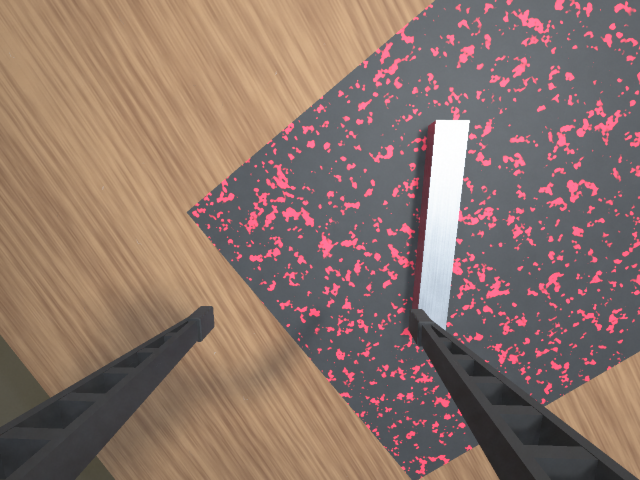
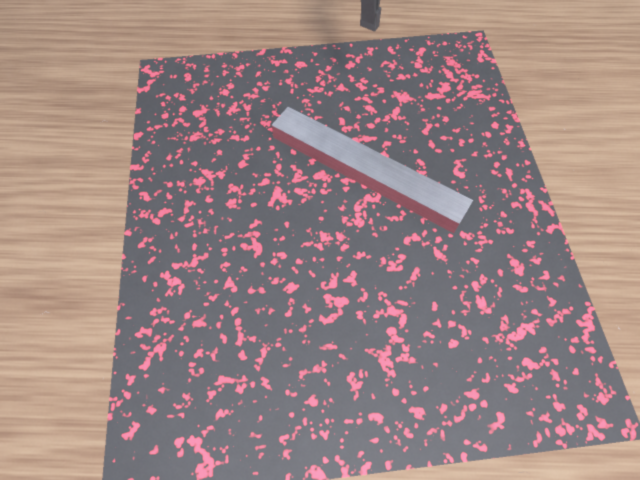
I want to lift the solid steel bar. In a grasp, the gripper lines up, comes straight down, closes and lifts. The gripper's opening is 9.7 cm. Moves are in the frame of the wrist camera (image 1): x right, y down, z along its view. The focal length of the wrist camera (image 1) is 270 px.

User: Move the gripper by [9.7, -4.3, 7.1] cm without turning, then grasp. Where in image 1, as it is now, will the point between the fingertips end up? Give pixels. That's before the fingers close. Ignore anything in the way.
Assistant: [441, 234]

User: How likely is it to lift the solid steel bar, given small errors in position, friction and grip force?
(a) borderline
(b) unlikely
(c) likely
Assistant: a
